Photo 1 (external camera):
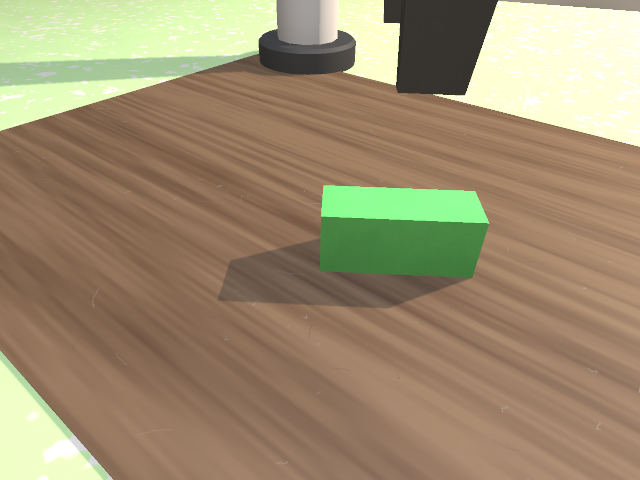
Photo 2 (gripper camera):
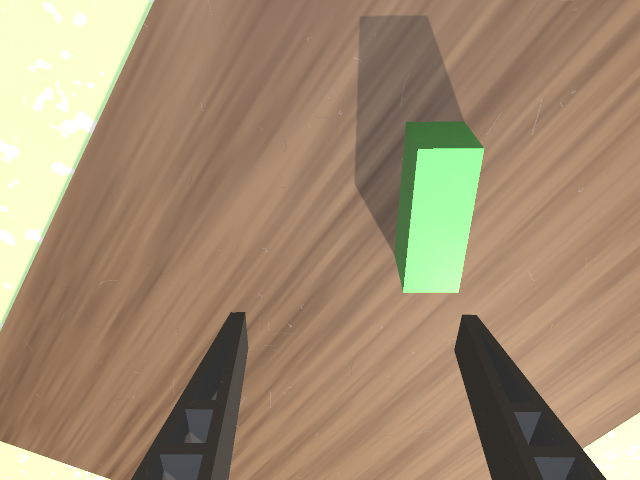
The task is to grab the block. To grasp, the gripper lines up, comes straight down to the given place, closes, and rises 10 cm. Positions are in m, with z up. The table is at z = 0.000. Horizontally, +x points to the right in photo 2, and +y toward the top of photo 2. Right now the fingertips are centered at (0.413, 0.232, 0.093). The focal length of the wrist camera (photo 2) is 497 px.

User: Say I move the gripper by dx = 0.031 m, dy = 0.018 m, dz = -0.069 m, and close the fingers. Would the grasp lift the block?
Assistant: Yes
